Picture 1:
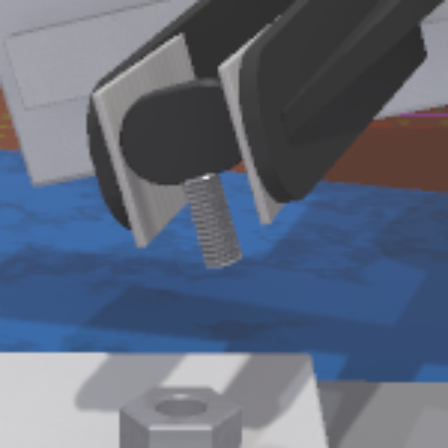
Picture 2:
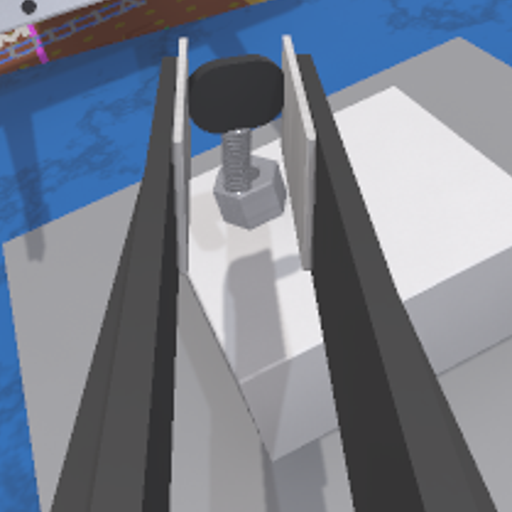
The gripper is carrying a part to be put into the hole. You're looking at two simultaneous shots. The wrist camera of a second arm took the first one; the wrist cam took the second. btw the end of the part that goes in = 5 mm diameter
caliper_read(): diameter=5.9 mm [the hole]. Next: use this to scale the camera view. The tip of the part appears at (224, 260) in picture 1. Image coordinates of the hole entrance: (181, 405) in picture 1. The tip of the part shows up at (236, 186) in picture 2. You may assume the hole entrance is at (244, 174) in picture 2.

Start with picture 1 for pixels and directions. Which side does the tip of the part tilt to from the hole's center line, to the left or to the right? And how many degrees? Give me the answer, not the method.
Right, 16°
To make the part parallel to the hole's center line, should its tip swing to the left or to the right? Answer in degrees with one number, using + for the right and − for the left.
-16
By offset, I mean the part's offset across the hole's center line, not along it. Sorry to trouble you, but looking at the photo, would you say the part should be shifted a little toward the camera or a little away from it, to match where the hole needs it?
toward
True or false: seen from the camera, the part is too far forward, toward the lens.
False
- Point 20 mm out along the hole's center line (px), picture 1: (183, 236)
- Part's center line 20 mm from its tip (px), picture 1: (180, 108)
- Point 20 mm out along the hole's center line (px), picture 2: (213, 87)
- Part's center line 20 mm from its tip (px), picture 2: (235, 75)
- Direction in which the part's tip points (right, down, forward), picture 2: [0.01, 0.90, 0.43]
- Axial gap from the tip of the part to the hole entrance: 11.4 mm
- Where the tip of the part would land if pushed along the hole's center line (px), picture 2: (255, 238)
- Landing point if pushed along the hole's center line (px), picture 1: (222, 347)
